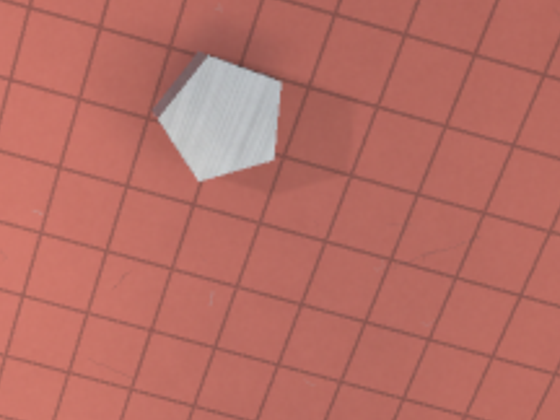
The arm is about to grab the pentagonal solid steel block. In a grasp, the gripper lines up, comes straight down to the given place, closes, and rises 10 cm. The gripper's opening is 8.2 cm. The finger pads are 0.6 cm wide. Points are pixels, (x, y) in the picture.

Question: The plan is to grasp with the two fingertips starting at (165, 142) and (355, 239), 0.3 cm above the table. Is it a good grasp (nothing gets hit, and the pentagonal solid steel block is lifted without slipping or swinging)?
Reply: No.
